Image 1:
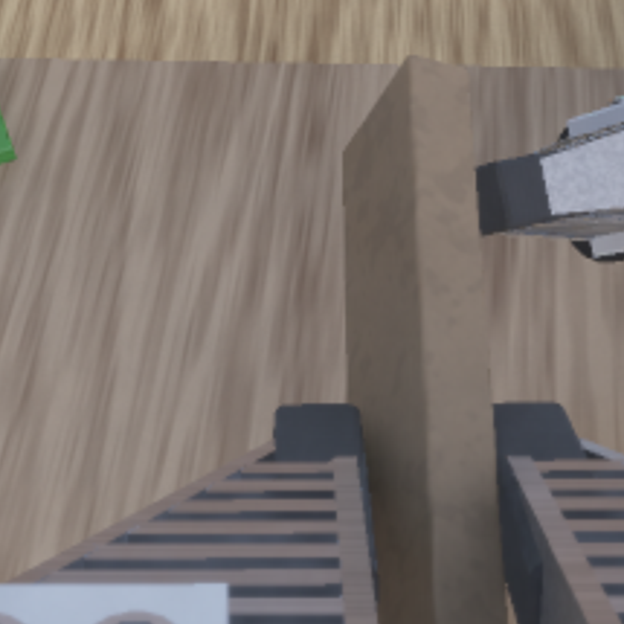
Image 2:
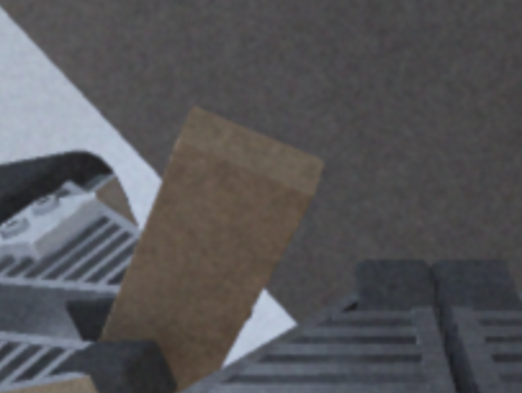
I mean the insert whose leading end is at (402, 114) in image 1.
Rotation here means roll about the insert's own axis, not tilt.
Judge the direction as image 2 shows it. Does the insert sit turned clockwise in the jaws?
no
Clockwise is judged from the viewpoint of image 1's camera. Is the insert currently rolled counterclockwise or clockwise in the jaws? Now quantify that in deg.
21° clockwise
